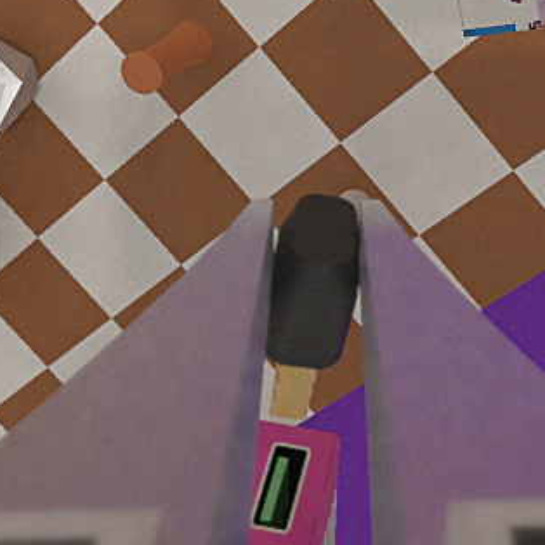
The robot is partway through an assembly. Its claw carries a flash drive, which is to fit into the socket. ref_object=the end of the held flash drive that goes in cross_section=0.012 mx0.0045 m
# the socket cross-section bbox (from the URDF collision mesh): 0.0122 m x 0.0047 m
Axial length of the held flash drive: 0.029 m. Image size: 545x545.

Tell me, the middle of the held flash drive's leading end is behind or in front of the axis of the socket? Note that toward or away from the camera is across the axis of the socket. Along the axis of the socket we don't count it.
Behind

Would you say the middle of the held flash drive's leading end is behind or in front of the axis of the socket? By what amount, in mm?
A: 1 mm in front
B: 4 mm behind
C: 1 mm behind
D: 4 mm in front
B

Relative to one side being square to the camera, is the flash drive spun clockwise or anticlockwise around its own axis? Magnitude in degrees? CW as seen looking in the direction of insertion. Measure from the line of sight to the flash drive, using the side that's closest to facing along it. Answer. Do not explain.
5 degrees anticlockwise

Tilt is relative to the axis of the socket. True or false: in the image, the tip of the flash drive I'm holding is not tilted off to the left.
False

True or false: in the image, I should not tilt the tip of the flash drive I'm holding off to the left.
True

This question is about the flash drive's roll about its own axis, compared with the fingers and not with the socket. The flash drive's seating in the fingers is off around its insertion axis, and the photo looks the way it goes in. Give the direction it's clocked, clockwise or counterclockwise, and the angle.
clockwise, 3°

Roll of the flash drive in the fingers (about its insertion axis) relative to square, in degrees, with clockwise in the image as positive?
3°

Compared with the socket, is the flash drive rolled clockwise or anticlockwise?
Anticlockwise

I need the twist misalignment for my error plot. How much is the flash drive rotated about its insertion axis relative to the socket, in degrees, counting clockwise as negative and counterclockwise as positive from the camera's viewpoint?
9°

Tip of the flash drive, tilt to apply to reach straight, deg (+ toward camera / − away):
2°

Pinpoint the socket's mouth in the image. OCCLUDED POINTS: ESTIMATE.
(280, 486)

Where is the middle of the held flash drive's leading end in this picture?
(291, 378)

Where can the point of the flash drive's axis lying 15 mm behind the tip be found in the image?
(307, 306)

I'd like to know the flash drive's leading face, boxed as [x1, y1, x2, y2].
[269, 338, 312, 421]

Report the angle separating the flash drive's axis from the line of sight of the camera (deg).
34

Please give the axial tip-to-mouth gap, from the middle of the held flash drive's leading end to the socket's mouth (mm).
19

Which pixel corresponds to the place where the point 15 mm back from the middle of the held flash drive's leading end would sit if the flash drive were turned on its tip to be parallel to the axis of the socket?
(291, 302)

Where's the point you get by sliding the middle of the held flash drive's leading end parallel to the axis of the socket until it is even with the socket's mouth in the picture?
(292, 460)

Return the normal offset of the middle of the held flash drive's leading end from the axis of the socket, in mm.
4
